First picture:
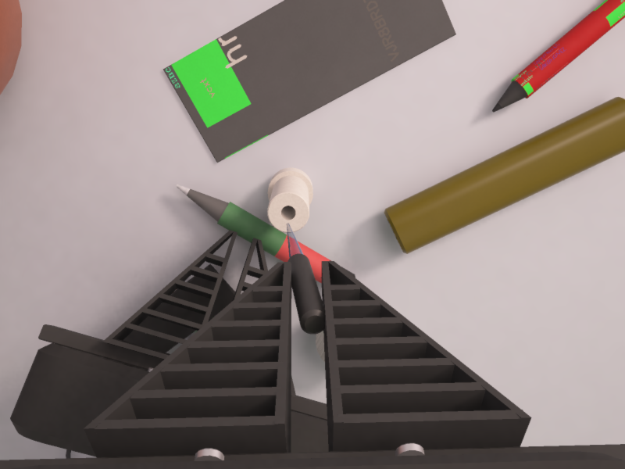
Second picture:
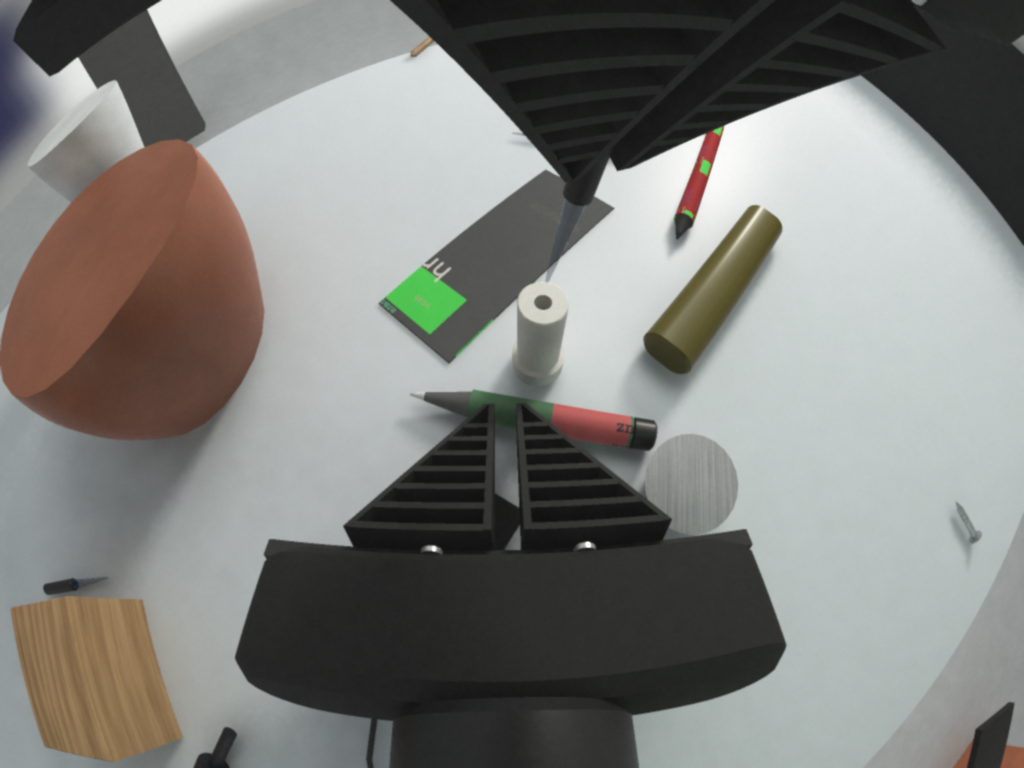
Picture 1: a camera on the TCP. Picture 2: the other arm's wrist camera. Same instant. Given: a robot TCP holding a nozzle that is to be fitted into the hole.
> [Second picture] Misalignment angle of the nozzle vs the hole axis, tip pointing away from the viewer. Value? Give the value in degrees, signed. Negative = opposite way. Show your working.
If it were straight, the nozzle would be seen about 37° from end-on
It's seen about 36° from end-on
Its rear end leans 37 - 36 = 1° toward the viewer, so its tip points away from the viewer
=> 1

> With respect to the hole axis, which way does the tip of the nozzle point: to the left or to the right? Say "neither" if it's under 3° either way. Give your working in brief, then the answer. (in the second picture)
Tip at (547, 281)
30 mm back along its center line: (572, 208)
If it were straight, that would be at (554, 204)
The difference has a component of 19.0 px to the right
At about 4.44 px/mm, that's 19.0 / 4.44 = 4.3 mm
Its rear end leans asin(4.3 / 30) = 8° that way, so its tip points to the left
=> left

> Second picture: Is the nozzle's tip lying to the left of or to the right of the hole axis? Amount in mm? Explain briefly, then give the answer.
Tip at (547, 281), hole at (543, 302)
Gap along the axis ≈ 12.2 mm
Pushed straight in, it lands at (544, 304)
Its miss has a component of 1.8 px to the right
Scale that way ≈ 3.27 px/mm
Offset = 1.8 / 3.27 = 0.6 mm
=> 0.6 mm right

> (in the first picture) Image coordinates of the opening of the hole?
(288, 212)

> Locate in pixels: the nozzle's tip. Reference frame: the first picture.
(287, 224)

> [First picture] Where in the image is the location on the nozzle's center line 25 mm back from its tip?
(295, 251)

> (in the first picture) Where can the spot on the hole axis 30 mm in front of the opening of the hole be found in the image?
(286, 235)

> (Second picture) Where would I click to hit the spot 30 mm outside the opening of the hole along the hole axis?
(549, 236)

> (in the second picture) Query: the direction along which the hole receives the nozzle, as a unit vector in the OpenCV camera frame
[0.01, 0.39, 0.92]

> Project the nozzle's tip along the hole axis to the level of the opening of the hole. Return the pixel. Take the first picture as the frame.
(288, 215)
